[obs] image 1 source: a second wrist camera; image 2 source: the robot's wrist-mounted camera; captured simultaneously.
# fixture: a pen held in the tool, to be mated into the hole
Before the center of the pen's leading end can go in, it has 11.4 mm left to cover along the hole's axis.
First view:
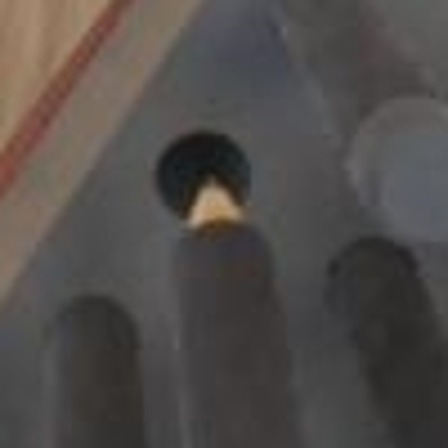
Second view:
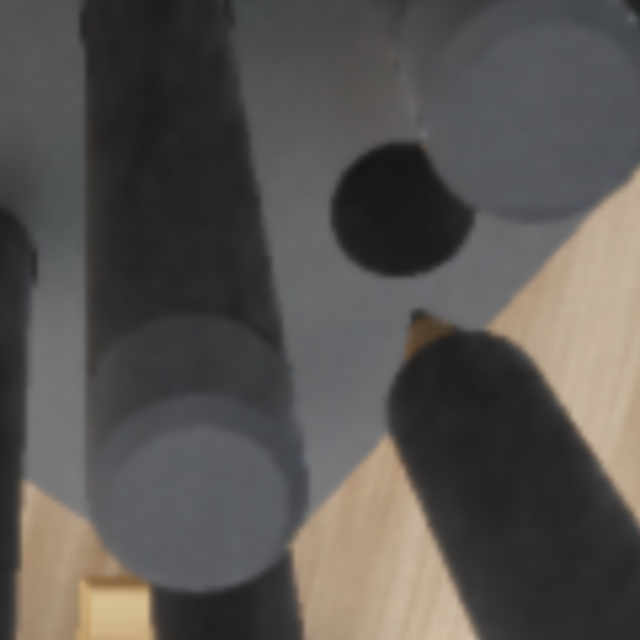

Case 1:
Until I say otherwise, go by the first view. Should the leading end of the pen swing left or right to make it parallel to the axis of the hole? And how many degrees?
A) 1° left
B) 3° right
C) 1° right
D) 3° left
D

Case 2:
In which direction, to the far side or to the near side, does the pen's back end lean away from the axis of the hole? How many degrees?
far side, 7°

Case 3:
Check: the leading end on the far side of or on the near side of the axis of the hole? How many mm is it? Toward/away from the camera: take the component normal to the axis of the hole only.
near side, 2.8 mm
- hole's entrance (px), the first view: (203, 177)
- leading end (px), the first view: (210, 182)
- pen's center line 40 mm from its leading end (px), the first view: (237, 384)
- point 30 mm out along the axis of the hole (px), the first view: (225, 270)
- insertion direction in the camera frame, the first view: [0.00, -0.26, 0.97]
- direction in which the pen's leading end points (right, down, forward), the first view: [0.01, -0.39, 0.92]
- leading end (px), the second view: (418, 316)
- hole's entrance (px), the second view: (403, 210)
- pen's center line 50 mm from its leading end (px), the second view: (586, 633)
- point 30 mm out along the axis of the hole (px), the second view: (463, 405)
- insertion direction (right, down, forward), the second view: [-0.02, -0.49, 0.87]
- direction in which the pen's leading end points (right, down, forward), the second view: [-0.04, -0.37, 0.93]
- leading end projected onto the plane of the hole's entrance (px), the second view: (398, 248)
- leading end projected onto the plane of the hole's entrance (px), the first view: (203, 151)
